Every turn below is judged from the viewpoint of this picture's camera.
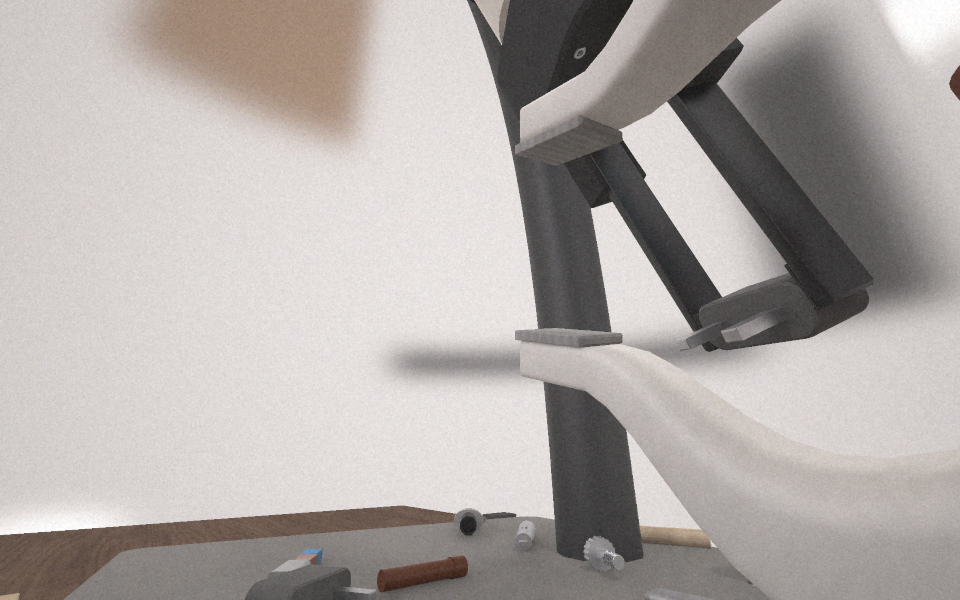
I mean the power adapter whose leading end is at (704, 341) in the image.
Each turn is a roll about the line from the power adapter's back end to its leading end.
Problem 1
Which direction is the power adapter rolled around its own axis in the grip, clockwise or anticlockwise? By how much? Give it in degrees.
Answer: 9° clockwise
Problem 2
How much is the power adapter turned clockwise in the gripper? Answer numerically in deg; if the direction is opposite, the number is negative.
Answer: 9
